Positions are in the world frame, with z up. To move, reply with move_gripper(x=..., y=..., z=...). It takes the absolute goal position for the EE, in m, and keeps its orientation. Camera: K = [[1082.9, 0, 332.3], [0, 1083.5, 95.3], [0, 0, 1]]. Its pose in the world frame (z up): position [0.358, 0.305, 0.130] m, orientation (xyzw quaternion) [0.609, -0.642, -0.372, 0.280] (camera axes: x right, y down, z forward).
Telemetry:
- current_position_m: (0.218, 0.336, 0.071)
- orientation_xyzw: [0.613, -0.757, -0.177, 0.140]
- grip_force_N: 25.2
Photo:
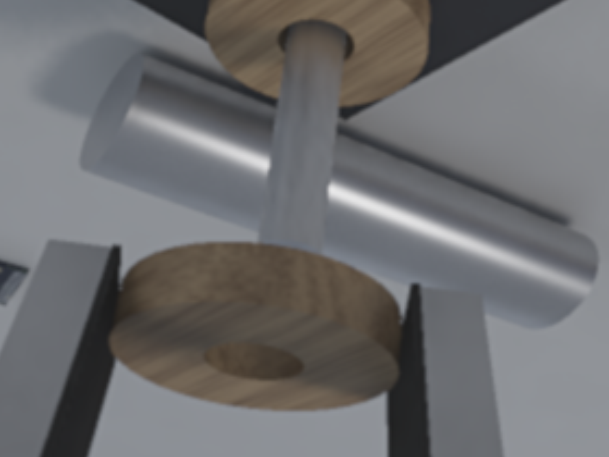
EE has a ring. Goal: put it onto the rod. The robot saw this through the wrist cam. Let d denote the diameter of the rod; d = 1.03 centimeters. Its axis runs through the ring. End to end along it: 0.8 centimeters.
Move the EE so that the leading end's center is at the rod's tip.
move_gripper(x=0.207, y=0.335, z=0.058)

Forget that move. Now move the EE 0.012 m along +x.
move_gripper(x=0.230, y=0.336, z=0.071)
